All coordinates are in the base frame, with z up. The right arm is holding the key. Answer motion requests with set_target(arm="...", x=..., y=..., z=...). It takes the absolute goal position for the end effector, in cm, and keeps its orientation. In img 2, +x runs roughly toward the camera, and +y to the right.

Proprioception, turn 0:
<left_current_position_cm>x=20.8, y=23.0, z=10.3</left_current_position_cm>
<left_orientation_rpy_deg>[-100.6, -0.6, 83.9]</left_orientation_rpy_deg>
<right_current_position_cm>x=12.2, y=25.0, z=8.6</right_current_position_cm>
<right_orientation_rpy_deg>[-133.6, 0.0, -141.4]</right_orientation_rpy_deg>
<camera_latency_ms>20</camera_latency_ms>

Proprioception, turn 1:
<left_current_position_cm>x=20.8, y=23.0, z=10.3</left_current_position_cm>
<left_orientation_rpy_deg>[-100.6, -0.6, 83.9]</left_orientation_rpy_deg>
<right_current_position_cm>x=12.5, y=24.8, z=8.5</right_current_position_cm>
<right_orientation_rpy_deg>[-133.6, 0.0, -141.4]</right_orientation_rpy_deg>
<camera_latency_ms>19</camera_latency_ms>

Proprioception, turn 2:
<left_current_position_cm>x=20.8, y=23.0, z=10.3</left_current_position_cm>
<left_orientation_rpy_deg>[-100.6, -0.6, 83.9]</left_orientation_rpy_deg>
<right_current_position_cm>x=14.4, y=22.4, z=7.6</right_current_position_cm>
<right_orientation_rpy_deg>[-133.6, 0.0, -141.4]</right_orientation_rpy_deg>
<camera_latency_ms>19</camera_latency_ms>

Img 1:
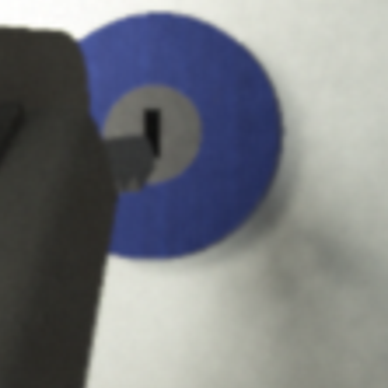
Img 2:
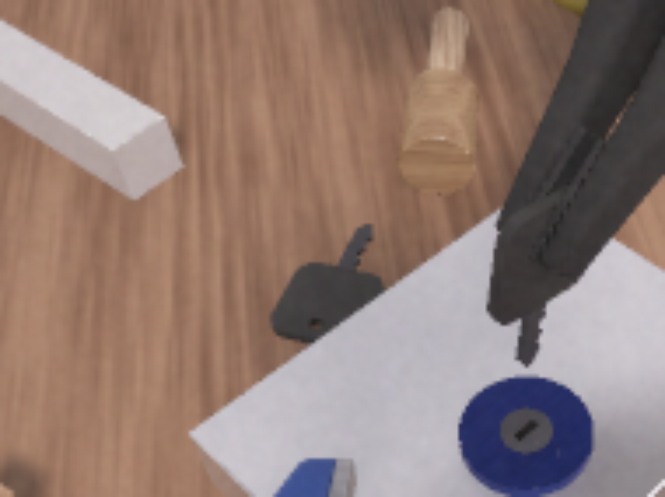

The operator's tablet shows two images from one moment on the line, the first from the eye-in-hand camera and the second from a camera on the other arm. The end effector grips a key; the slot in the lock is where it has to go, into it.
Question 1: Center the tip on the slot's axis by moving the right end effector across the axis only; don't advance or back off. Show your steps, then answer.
Now at x=14.4, y=22.4, z=7.6
Move by x=0.6, y=-0.1, z=0.0
x: 14.4 + 0.6 = 15.0
y: 22.4 - 0.1 = 22.3
z: 7.6 + 0.0 = 7.6
So: set_target(arm="right", x=15.0, y=22.3, z=7.6)
